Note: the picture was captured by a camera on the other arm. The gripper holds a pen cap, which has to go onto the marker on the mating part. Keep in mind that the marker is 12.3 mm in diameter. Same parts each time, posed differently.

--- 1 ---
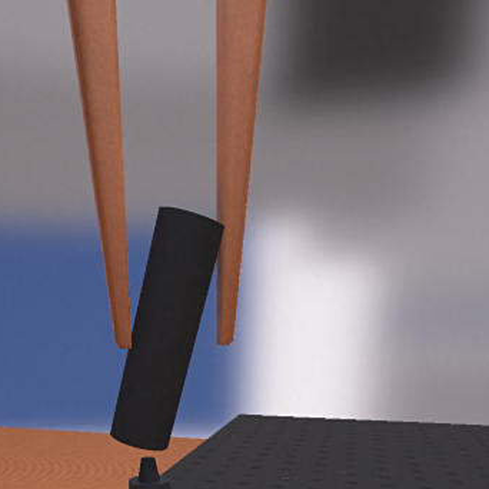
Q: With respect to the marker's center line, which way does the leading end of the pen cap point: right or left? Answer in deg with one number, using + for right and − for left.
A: -16
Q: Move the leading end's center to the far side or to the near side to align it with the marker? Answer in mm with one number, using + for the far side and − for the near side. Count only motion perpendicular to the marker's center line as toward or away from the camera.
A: 0.3
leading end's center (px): [138, 441]

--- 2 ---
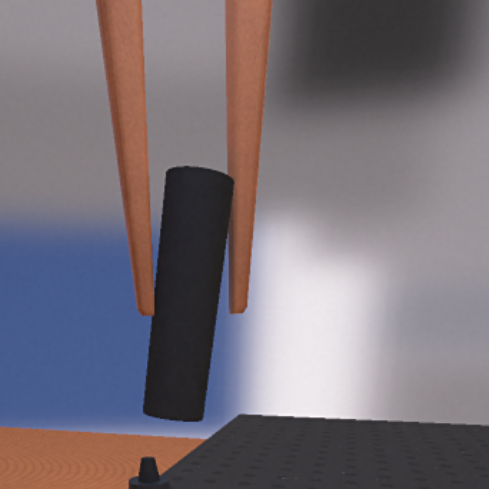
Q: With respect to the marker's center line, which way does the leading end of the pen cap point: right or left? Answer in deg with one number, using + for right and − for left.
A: -8
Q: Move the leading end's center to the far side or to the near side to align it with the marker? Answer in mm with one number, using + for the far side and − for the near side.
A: 2.7
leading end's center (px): [172, 416]

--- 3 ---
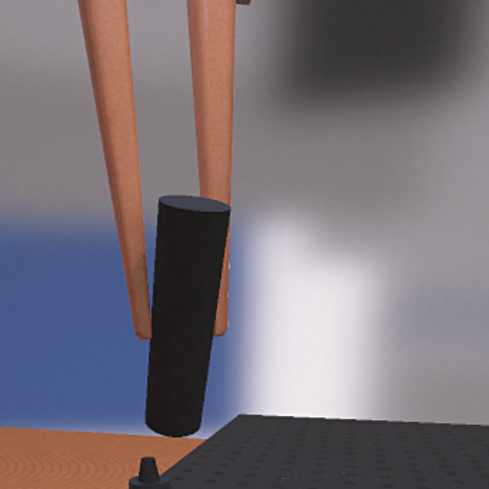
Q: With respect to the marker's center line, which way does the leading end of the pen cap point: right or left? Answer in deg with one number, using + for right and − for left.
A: -6
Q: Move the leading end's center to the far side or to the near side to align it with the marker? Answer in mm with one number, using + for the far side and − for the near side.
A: -8.3
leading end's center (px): [172, 422]

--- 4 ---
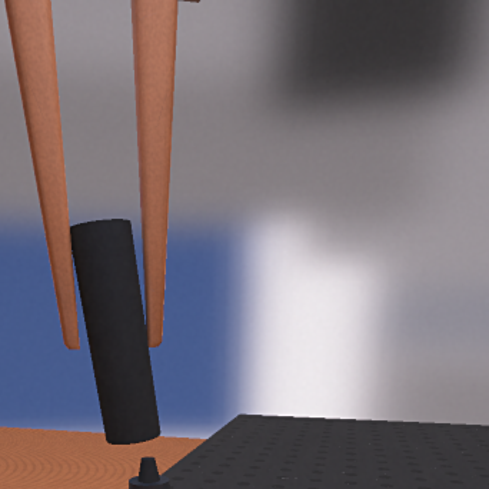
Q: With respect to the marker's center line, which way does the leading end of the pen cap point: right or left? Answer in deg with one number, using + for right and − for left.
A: 6
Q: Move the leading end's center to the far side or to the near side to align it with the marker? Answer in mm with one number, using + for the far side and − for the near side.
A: -10.7
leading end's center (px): [133, 437]
